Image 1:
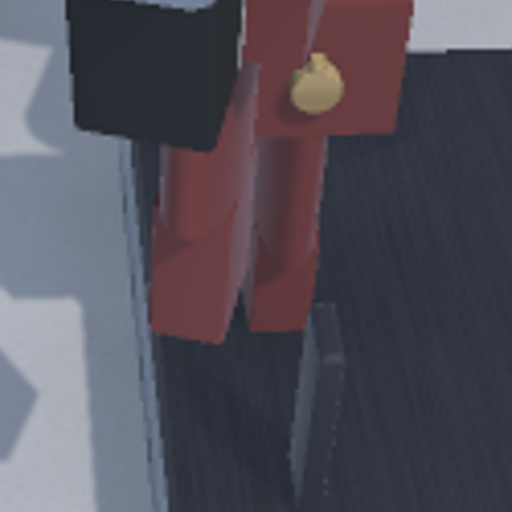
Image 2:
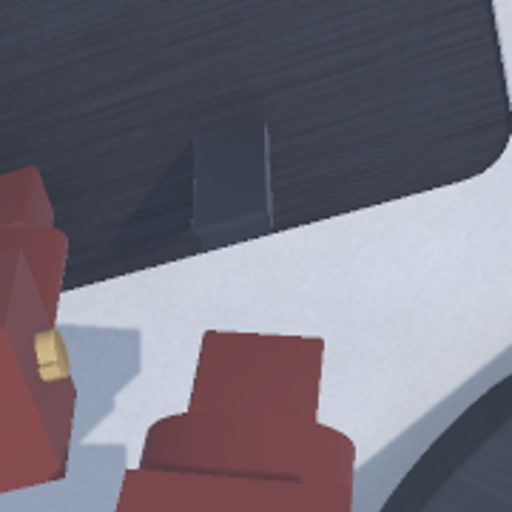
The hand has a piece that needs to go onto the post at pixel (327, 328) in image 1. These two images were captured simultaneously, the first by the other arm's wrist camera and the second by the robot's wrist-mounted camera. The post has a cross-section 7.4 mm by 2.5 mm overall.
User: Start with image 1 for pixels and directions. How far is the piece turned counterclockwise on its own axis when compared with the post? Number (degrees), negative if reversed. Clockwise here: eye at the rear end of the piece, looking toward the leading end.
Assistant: -18.0
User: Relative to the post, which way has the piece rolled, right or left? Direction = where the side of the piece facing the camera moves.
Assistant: Left
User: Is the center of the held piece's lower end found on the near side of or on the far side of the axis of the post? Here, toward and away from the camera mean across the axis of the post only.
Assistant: Near side
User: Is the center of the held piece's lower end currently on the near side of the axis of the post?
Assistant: Yes
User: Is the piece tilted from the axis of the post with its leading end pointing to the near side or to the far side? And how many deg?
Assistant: 5.6° to the near side
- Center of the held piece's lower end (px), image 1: (199, 298)
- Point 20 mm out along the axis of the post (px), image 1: (351, 161)
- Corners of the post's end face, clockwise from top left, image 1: (314, 303), (330, 302), (341, 354), (324, 355)
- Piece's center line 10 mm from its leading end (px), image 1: (204, 208)
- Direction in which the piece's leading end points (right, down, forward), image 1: [-0.03, 0.73, 0.69]
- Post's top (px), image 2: (232, 234)
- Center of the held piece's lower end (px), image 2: (261, 361)
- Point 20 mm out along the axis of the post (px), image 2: (233, 341)
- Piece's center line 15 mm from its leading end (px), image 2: (248, 449)
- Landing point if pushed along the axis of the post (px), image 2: (261, 338)
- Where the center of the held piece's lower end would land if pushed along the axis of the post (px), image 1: (197, 332)
